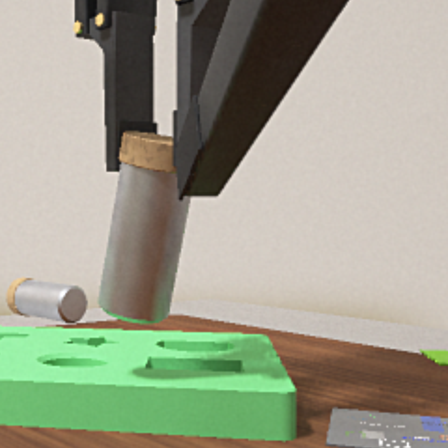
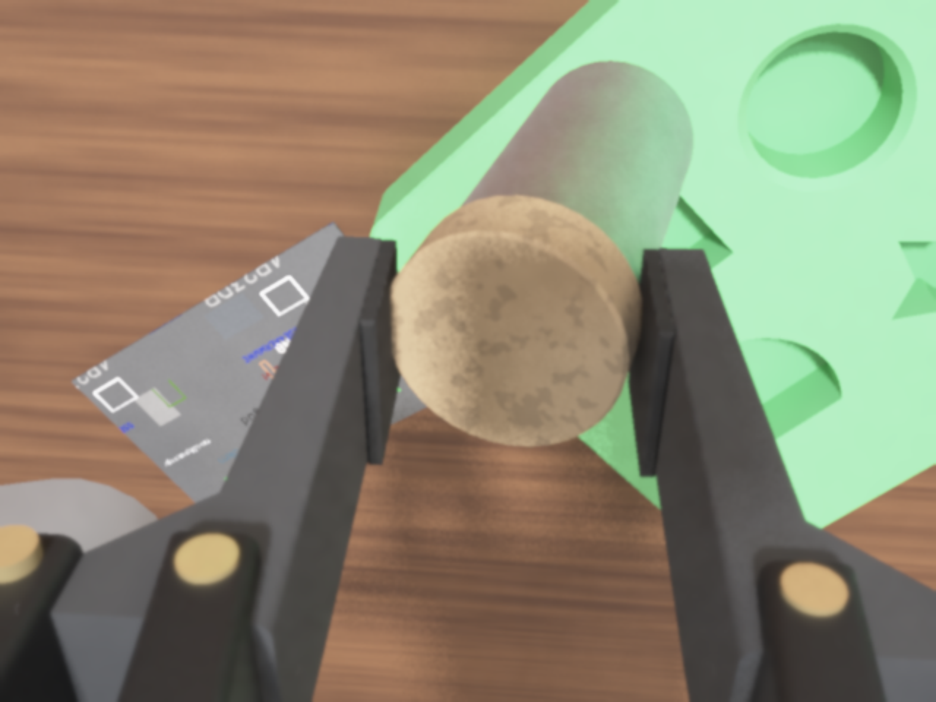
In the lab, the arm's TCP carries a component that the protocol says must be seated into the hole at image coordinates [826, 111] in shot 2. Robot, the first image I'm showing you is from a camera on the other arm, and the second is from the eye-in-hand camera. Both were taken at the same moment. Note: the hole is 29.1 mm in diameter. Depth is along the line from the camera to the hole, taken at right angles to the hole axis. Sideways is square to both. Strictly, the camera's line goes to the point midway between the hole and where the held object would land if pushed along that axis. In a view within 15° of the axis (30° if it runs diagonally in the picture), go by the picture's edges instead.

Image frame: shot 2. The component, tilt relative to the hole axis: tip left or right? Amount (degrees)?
right, 12.9°
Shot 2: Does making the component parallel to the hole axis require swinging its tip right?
no
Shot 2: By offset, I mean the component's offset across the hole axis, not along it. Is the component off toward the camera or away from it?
toward
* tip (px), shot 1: (132, 312)
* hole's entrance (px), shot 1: (74, 359)
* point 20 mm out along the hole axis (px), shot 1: (74, 313)
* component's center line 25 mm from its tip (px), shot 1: (143, 249)
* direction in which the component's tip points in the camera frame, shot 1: [-0.15, 0.97, 0.19]
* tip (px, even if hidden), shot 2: (613, 137)
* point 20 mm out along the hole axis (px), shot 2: (853, 151)
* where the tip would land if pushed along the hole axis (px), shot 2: (605, 88)
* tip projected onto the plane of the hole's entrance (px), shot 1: (132, 377)
